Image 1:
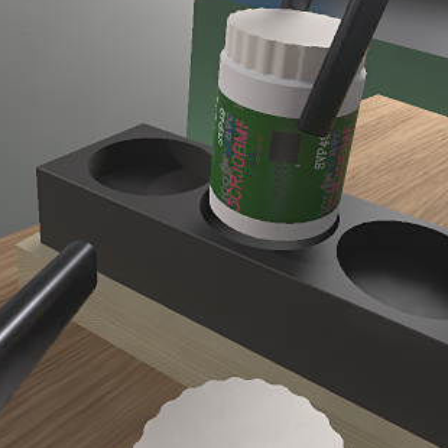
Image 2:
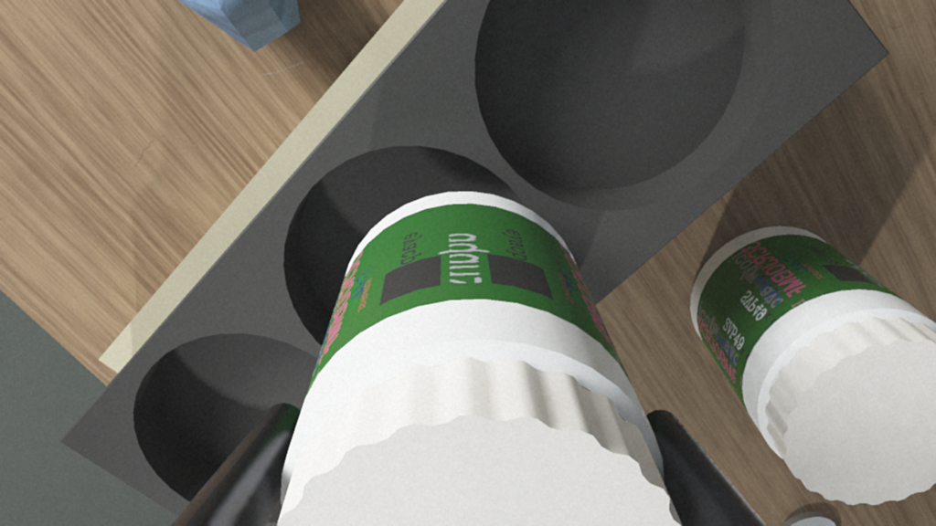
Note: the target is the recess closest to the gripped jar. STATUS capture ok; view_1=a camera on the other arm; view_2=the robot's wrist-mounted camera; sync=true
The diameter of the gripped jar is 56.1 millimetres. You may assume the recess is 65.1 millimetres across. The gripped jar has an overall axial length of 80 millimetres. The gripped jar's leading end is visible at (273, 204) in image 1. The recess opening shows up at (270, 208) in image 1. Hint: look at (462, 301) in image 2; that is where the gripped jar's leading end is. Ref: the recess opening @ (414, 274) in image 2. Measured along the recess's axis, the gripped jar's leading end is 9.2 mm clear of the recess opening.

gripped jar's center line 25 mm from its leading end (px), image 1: (280, 154)
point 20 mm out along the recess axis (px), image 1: (275, 169)
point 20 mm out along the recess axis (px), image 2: (406, 311)
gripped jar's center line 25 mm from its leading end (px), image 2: (465, 357)
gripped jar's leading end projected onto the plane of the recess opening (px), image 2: (463, 285)
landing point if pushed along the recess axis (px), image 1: (270, 222)
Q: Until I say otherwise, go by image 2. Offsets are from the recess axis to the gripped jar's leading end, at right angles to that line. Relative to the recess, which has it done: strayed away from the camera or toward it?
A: away
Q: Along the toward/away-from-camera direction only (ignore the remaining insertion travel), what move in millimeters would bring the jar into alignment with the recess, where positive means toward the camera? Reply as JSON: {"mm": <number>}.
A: {"mm": 1.4}
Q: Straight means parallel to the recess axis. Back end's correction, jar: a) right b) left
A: b
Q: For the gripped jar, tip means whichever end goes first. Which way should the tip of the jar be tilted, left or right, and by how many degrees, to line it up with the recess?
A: Right, 2 degrees
